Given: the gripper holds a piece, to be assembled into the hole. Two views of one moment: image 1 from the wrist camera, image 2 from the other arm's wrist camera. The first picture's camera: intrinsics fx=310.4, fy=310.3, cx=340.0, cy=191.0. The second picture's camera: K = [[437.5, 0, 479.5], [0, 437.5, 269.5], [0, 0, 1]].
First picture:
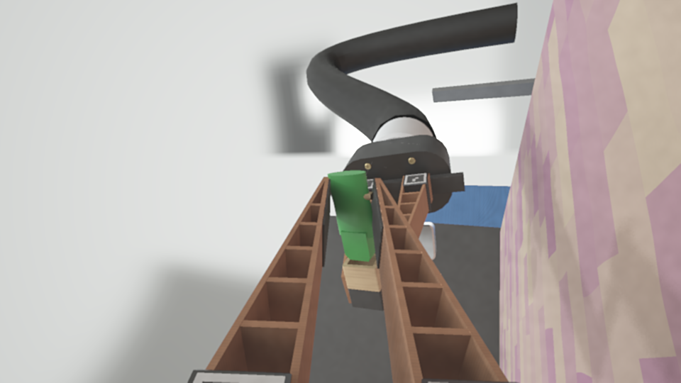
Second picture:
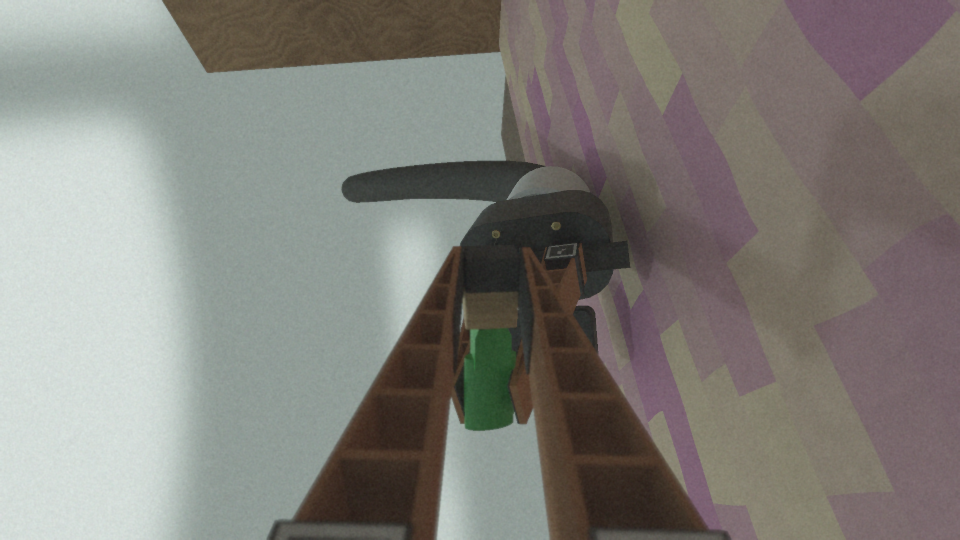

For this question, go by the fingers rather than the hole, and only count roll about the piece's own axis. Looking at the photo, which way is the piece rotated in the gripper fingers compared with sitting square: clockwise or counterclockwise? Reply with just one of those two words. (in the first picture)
clockwise

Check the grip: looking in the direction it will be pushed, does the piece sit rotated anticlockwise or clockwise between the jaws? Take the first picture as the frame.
It sits rotated clockwise between the jaws.

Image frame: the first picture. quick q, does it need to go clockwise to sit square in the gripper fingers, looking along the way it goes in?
no

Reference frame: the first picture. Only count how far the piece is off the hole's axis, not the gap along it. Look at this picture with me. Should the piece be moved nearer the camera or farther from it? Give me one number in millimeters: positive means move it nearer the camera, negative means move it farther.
-2 mm

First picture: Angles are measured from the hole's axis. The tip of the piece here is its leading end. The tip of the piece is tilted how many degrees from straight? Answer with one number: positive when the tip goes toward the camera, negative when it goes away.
+2°

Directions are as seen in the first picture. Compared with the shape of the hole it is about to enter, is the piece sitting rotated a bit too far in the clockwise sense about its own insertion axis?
Yes
